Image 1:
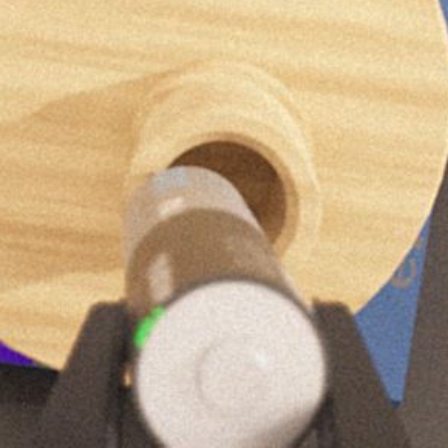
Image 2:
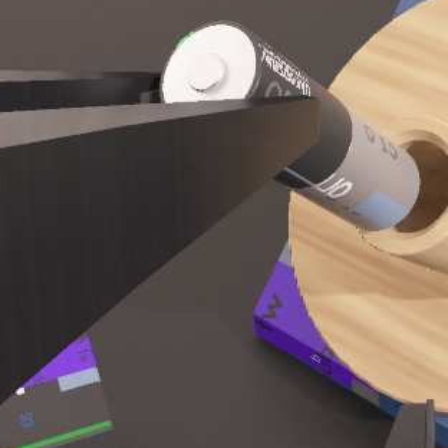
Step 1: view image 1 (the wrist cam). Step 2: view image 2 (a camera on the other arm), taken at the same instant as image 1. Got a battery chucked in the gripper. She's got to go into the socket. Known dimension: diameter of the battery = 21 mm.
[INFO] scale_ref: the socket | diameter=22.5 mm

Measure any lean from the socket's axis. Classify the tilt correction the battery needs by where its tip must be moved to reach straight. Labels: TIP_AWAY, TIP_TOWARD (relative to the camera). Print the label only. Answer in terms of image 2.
TIP_TOWARD

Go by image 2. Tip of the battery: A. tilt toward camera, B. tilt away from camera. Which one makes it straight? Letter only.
A

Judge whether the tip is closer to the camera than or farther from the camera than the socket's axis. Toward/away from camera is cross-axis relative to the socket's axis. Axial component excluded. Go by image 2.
farther

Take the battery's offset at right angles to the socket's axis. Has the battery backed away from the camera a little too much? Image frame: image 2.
Yes

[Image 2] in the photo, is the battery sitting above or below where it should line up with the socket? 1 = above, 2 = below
2
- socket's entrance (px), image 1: (220, 209)
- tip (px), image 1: (185, 229)
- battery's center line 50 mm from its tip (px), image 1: (213, 318)
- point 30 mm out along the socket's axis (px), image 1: (220, 265)
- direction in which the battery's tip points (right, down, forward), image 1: [-0.10, -0.01, 1.00]
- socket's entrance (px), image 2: (407, 183)
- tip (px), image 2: (379, 187)
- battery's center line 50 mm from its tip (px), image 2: (268, 113)
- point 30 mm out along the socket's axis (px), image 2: (335, 148)
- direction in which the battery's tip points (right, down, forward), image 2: [0.35, 0.34, 0.87]
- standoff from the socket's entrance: 2.2 mm
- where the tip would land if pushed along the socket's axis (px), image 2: (384, 190)
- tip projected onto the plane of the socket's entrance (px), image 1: (186, 225)
